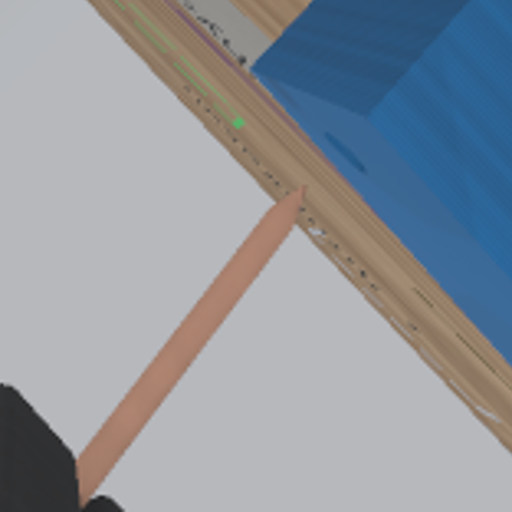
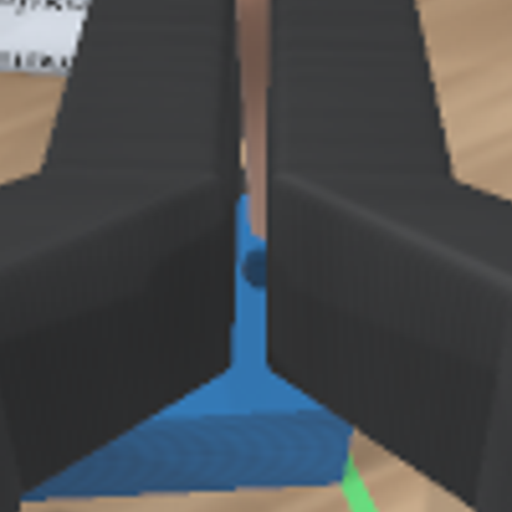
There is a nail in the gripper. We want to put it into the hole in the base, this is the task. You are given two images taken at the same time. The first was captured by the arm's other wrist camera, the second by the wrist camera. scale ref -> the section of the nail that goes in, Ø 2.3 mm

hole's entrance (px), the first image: [345, 152]
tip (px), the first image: [305, 185]
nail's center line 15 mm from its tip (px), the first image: [195, 330]
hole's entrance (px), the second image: [263, 268]
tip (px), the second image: [262, 237]
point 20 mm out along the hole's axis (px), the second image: [265, 176]
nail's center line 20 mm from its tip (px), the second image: [259, 158]
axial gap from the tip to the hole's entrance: 4.3 mm
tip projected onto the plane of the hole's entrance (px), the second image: [262, 256]
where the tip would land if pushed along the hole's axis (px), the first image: [338, 149]

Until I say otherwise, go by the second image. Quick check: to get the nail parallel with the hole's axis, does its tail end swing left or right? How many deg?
1.1° right

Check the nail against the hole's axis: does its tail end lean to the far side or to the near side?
near side

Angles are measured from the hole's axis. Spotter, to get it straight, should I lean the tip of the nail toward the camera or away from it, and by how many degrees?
Toward the camera, 5.0°
